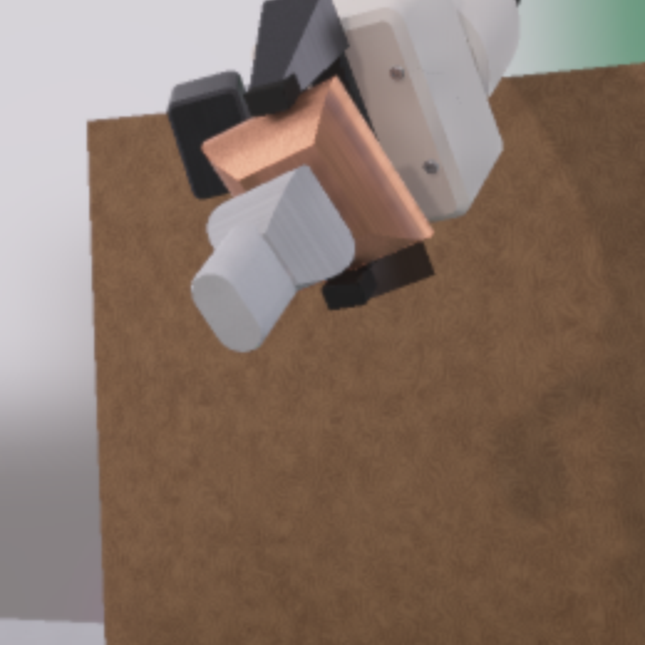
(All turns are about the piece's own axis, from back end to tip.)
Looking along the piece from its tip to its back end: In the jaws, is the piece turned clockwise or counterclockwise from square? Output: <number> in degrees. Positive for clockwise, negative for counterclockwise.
-12
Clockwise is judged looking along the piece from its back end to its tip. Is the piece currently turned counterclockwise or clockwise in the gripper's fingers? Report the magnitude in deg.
Clockwise, 12 deg
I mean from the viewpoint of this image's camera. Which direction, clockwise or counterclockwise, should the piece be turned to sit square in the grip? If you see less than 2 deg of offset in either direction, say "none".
Clockwise
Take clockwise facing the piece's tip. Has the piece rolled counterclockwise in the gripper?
Yes
